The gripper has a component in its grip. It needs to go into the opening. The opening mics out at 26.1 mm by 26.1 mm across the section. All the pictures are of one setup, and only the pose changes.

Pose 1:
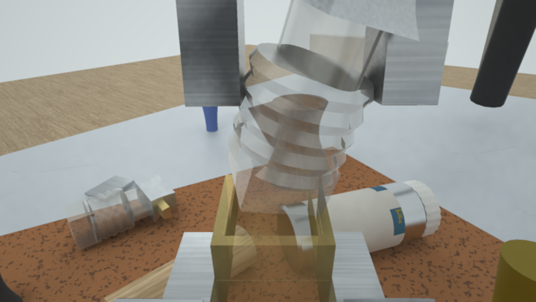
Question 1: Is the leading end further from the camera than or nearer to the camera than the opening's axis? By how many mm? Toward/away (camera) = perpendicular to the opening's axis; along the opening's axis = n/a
3 mm further

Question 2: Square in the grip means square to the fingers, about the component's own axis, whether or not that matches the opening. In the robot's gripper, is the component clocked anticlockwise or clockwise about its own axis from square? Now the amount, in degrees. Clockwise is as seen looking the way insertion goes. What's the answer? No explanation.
14.2° anticlockwise

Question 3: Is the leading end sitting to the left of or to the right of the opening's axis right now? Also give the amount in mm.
0 mm

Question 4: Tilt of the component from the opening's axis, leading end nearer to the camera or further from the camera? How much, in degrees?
0.3° nearer

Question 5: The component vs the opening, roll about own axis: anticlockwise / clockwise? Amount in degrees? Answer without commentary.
14.1° anticlockwise

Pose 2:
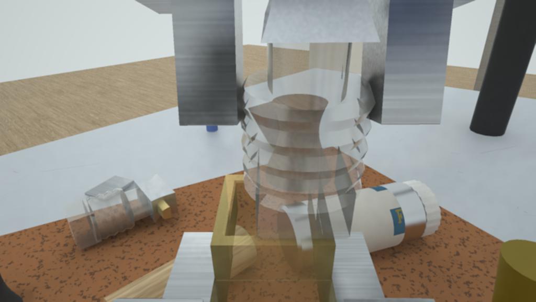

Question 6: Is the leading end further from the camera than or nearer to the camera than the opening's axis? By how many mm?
2 mm nearer

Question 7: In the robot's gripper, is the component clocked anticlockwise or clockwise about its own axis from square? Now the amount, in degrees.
0.0°

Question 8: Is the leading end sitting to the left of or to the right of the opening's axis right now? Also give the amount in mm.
9 mm right

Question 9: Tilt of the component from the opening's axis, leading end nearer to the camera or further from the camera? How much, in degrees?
0.0°

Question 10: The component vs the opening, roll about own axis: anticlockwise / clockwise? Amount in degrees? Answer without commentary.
0.0°

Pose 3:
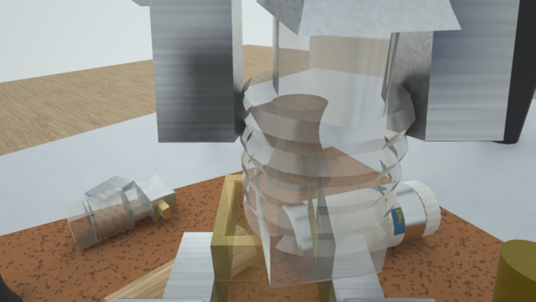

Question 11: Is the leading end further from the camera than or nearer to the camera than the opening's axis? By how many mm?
20 mm nearer

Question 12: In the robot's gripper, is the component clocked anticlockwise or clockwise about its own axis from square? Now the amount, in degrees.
9.1° anticlockwise

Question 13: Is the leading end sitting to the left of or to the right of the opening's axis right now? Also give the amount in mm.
11 mm right

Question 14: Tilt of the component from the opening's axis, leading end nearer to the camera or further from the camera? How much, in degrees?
0.0°

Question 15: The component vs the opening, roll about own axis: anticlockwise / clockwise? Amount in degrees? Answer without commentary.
9.1° anticlockwise

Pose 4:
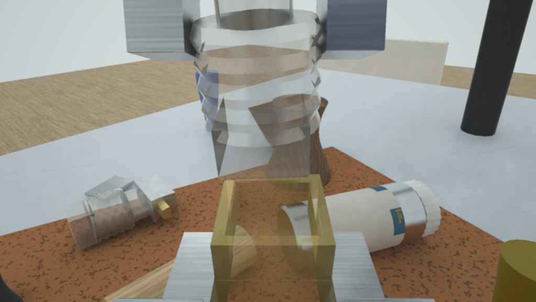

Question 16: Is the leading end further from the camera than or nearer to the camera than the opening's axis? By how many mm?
6 mm further

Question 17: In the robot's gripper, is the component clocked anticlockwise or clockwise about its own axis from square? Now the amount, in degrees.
0.0°

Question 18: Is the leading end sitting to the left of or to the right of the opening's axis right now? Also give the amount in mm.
2 mm left

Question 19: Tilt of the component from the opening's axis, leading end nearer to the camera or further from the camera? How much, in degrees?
0.2° further

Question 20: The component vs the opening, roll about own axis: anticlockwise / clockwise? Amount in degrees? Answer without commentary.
0.0°

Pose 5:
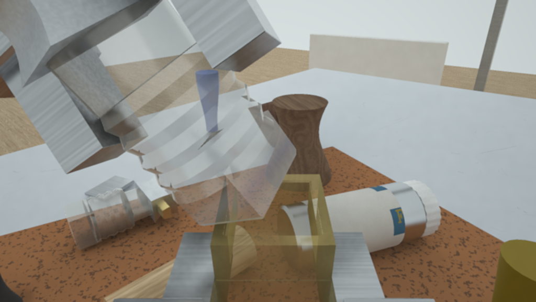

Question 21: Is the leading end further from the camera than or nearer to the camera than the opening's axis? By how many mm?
4 mm nearer

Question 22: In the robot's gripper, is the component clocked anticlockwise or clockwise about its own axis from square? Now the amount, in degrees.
27.0° clockwise

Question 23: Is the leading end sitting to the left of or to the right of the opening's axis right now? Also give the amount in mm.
7 mm left

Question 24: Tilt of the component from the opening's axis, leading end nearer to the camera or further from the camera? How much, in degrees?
3.7° nearer

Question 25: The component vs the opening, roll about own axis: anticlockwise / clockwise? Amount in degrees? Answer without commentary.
27.0° clockwise

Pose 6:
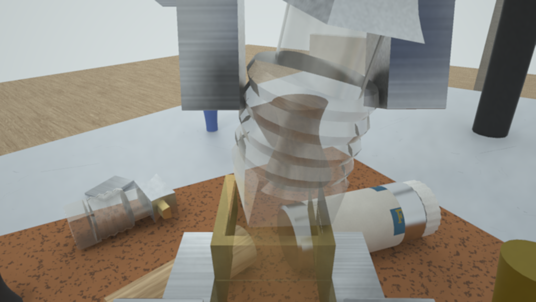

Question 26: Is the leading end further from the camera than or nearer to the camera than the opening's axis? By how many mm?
1 mm nearer

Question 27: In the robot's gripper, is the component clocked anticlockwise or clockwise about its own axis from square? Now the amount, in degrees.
14.9° anticlockwise

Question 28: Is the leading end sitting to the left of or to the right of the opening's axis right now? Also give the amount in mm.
2 mm right

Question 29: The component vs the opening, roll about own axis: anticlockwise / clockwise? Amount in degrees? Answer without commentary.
14.9° anticlockwise

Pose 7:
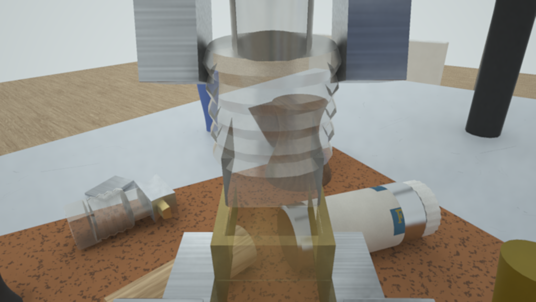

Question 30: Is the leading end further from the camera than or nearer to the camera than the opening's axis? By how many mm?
0 mm

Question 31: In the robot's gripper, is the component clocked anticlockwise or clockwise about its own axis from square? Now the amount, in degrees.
0.0°

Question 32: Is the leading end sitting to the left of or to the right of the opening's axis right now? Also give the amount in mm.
0 mm

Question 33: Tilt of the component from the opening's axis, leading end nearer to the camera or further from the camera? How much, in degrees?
0.0°

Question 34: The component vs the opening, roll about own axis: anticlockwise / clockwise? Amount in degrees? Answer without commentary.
0.0°

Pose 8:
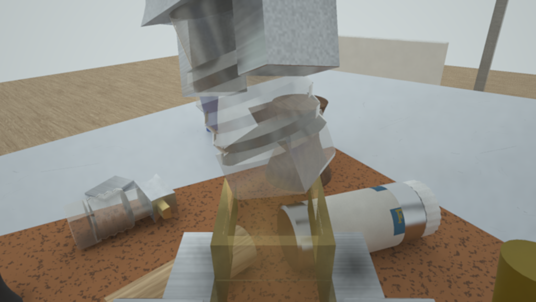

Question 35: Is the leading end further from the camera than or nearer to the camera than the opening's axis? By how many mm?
5 mm further

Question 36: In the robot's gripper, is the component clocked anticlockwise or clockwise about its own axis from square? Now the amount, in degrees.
25.7° anticlockwise

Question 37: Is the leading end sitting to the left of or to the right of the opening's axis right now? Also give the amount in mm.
5 mm right

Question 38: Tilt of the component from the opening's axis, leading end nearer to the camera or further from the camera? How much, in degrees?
13.5° nearer

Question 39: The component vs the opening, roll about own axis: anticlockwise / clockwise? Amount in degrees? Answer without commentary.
28.1° clockwise
